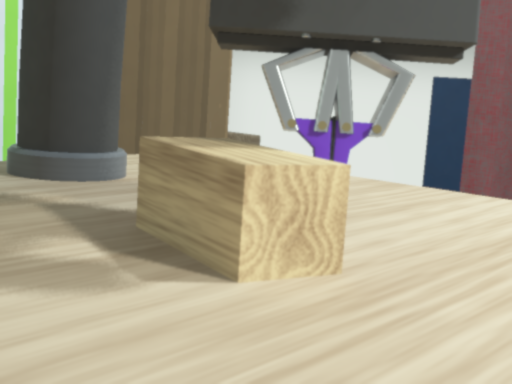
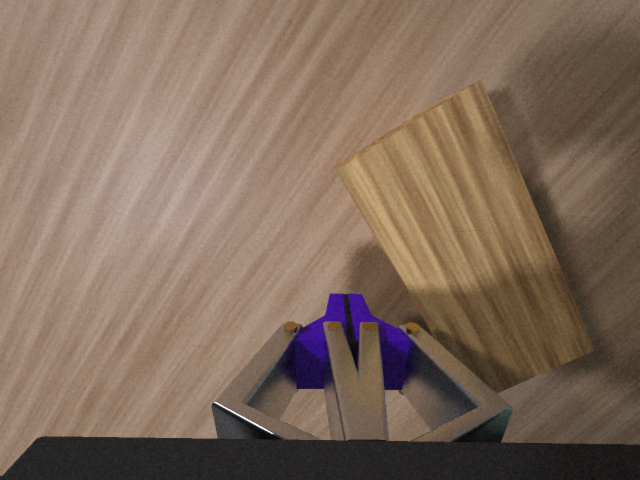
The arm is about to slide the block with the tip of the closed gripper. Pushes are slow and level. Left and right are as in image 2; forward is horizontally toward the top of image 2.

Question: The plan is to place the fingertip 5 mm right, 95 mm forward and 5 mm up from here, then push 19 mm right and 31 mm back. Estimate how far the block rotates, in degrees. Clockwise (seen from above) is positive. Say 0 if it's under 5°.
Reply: 0
